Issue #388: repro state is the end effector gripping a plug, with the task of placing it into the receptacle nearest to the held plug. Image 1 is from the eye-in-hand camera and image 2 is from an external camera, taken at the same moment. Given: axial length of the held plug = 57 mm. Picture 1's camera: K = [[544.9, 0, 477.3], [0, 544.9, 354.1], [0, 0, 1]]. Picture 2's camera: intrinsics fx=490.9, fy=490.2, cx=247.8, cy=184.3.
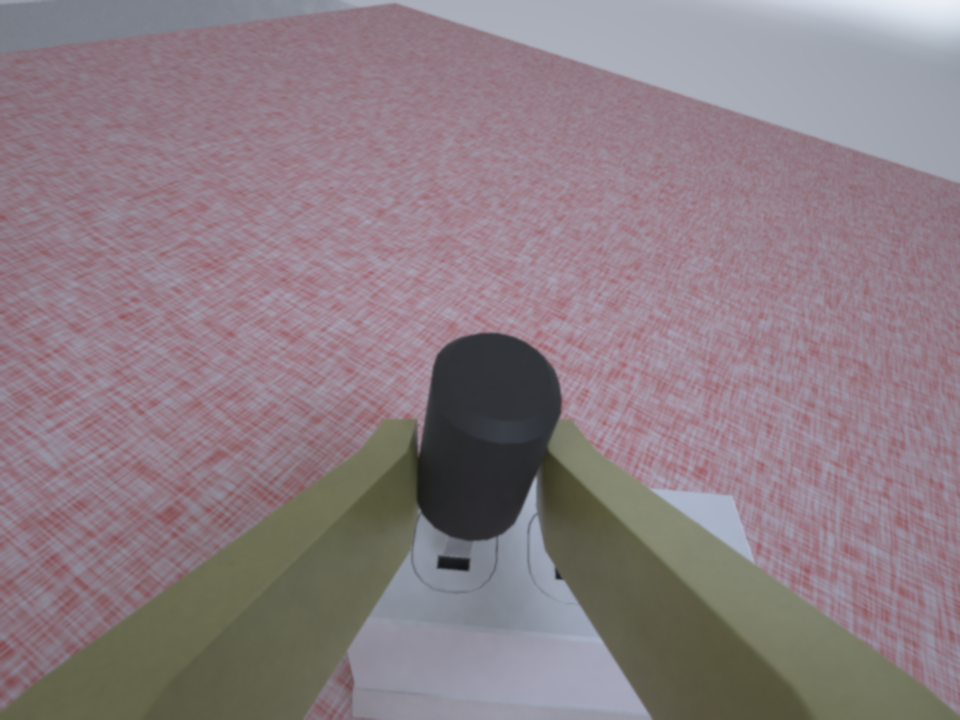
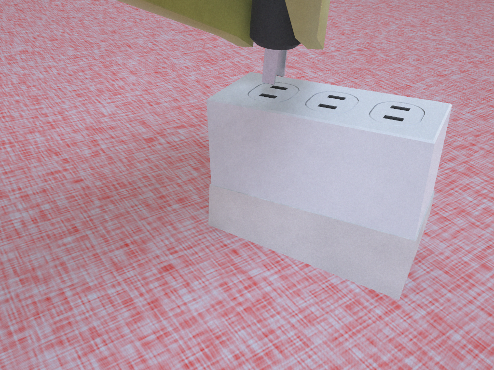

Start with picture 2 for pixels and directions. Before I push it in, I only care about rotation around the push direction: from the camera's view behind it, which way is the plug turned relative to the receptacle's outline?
Counterclockwise
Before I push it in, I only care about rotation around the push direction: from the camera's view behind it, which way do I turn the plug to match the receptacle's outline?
Clockwise
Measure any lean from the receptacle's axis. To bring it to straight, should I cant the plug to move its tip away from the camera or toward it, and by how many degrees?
Tip toward the camera, 2°
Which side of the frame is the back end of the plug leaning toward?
Right
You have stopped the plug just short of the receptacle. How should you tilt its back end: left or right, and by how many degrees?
Left, 5°
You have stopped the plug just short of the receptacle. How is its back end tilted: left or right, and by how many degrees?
Right, 5°
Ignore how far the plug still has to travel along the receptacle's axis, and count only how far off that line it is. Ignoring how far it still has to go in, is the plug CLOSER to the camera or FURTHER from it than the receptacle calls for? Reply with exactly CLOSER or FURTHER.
CLOSER
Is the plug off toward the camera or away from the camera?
toward the camera
